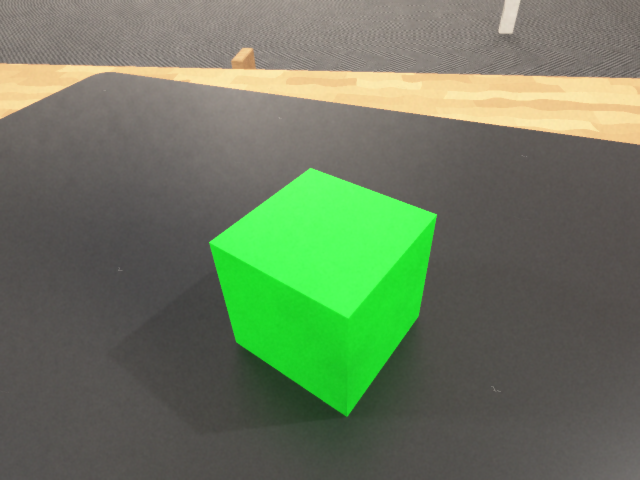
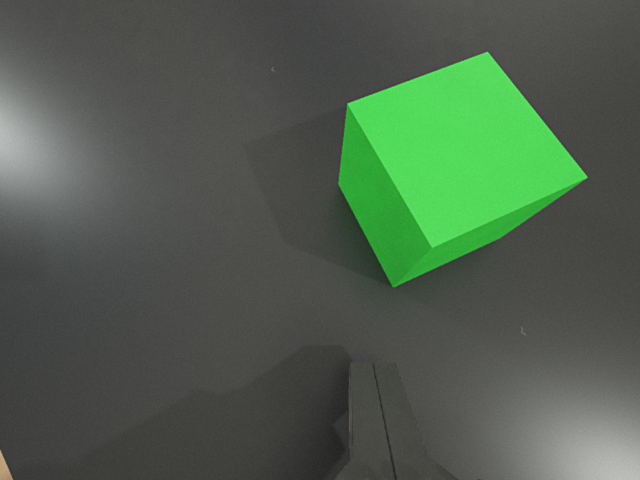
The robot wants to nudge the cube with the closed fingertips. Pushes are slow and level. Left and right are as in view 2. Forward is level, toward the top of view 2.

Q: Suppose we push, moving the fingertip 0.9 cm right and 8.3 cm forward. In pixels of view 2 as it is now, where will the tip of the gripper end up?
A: (382, 188)

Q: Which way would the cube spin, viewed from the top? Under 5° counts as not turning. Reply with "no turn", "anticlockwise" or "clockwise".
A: clockwise
